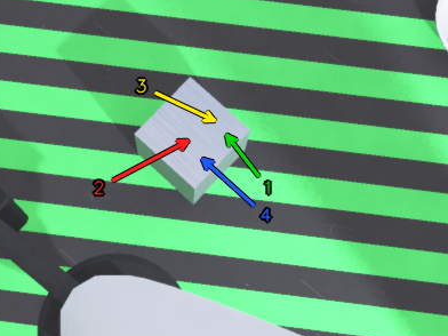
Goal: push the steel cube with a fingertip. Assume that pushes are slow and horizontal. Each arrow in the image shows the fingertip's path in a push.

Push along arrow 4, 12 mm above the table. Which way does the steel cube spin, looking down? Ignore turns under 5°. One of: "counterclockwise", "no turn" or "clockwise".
no turn
